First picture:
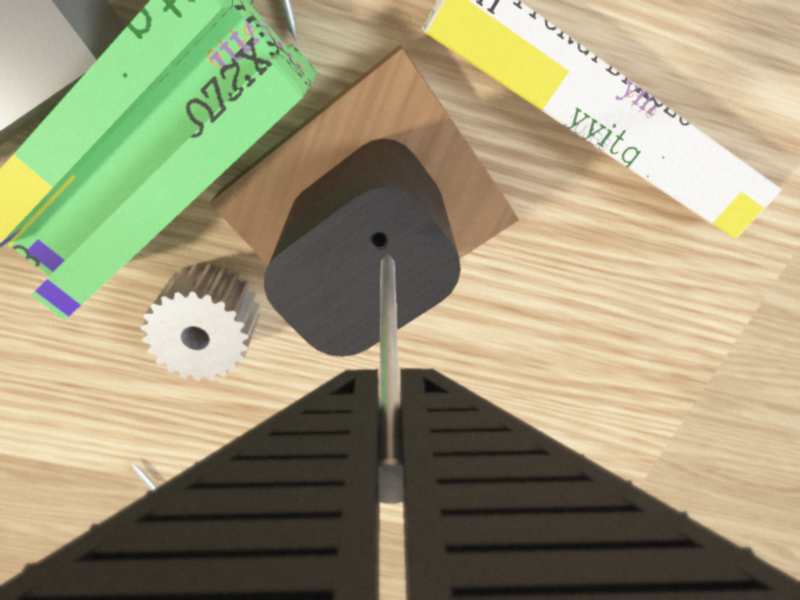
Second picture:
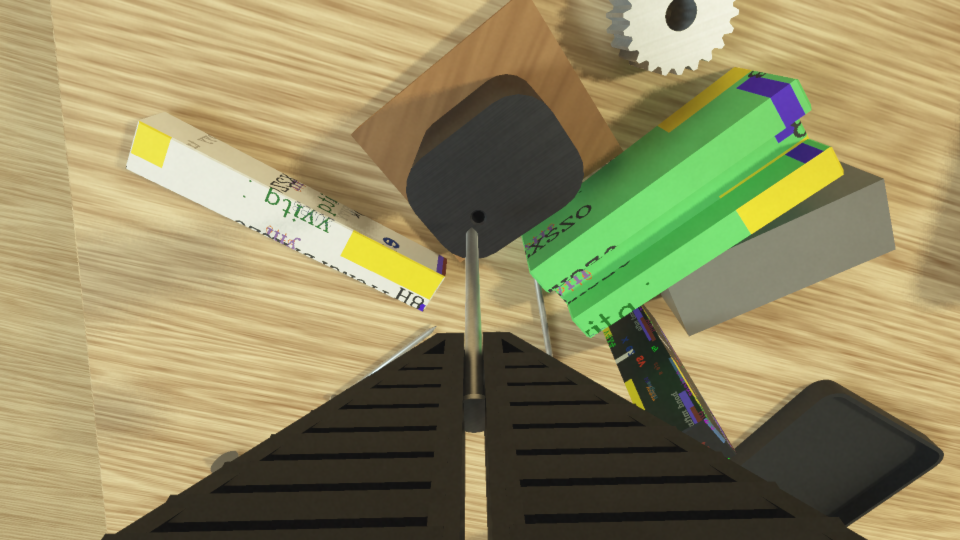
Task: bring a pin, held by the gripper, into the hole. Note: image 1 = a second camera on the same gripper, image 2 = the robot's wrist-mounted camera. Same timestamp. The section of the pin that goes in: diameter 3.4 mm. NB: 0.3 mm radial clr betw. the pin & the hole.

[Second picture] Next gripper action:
Move the pin 2.1 mm right. Then guide it straight in.
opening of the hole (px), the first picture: [379, 241]
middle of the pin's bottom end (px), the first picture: [387, 254]
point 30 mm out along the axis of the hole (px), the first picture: [378, 295]
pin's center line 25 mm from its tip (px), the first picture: [388, 303]
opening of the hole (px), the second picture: [478, 217]
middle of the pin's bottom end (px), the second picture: [471, 228]
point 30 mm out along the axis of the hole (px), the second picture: [480, 260]
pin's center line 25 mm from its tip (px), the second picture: [472, 267]
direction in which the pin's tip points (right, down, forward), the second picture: [-0.02, -0.47, 0.88]
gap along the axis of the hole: 8.4 mm
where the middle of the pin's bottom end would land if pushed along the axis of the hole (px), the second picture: [471, 217]
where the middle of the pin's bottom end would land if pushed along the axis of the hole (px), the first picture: [387, 241]

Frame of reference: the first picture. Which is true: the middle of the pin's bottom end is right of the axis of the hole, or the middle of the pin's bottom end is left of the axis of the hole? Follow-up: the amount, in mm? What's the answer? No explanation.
2.1 mm right

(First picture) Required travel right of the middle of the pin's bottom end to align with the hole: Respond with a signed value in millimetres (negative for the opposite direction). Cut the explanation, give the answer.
-2.1

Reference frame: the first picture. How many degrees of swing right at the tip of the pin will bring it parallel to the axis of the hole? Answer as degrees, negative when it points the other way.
0

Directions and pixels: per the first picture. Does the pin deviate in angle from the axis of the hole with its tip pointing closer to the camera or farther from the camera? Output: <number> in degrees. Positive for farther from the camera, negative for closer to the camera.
0
